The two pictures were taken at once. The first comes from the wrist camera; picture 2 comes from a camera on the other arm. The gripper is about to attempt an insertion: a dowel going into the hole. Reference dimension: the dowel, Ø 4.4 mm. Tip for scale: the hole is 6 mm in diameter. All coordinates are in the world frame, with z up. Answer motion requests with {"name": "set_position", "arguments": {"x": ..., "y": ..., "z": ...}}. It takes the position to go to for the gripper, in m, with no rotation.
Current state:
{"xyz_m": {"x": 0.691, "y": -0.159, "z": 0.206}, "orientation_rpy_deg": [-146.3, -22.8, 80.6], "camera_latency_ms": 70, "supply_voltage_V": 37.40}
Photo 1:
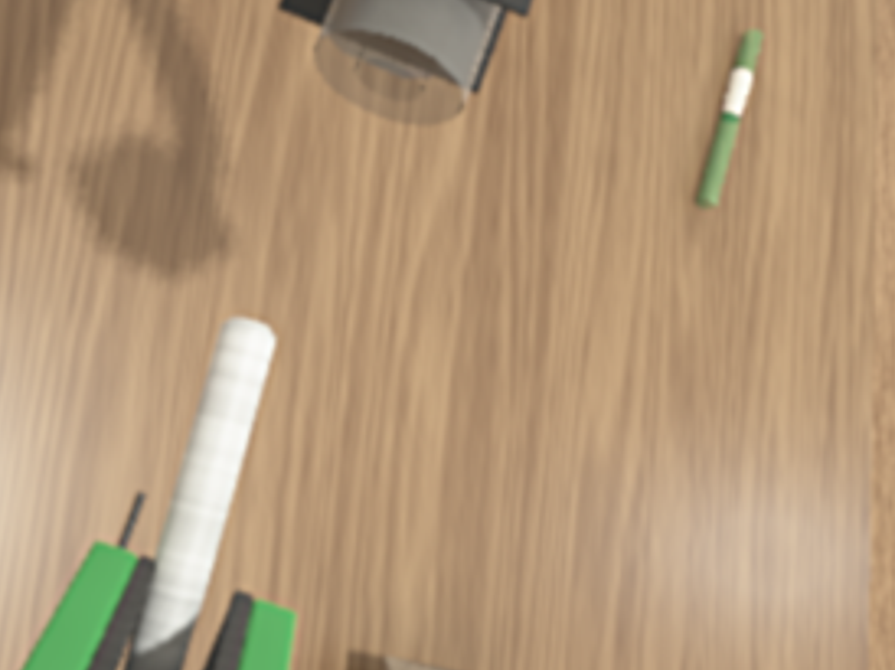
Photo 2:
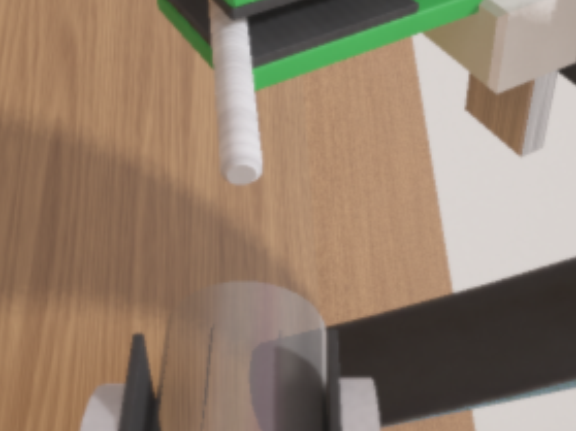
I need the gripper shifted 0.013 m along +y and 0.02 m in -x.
{"name": "set_position", "arguments": {"x": 0.671, "y": -0.146, "z": 0.206}}
